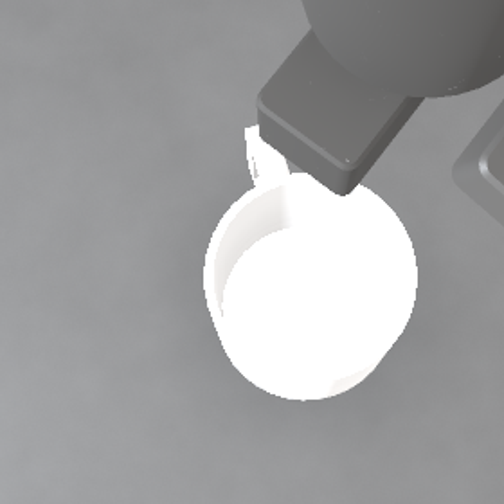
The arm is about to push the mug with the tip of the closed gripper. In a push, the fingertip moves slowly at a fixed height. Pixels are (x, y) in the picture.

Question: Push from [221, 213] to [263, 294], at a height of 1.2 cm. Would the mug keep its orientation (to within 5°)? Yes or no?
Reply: No

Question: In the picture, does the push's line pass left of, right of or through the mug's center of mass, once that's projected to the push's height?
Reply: Left of it

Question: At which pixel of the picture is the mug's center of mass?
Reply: [303, 283]

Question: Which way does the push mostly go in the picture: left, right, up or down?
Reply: down
